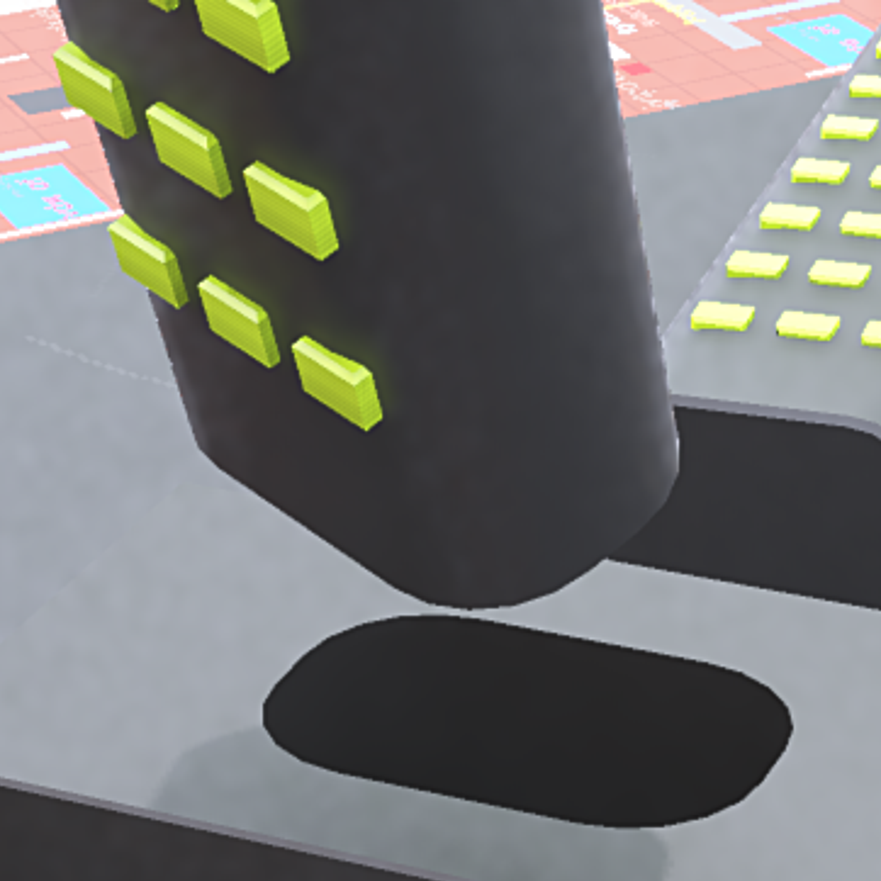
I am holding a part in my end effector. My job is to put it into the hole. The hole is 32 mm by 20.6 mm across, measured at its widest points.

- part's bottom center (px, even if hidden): [431, 439]
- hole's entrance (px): [526, 716]
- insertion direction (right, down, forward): [0.01, 0.84, 0.54]
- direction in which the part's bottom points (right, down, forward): [0.13, 0.62, 0.77]
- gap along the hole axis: 17 mm
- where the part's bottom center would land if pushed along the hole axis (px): [441, 696]
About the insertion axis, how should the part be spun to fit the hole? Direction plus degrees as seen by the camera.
CCW 24.5°
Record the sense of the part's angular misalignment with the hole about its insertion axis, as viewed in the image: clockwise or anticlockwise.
clockwise
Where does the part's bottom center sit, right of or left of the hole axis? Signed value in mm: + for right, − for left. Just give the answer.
-5
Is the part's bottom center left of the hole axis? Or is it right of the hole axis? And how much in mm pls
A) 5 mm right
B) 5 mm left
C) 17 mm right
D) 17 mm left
B
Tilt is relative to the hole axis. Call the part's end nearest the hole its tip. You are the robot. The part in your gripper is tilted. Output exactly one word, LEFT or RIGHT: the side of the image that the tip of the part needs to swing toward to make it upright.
LEFT
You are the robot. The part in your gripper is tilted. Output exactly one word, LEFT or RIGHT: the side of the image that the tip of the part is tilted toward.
RIGHT
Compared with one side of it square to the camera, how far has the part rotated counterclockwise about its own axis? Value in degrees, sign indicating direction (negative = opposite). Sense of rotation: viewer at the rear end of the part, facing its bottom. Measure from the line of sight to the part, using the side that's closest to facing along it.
33.2
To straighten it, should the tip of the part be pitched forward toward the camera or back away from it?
The tip should be pitched forward toward the camera.
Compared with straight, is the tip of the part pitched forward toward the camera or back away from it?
The tip is pitched back away from the camera.
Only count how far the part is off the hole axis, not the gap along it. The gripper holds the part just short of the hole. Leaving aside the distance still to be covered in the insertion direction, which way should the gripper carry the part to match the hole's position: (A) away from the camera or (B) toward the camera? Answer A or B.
B
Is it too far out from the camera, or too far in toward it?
Too far out from the camera, 3 mm.
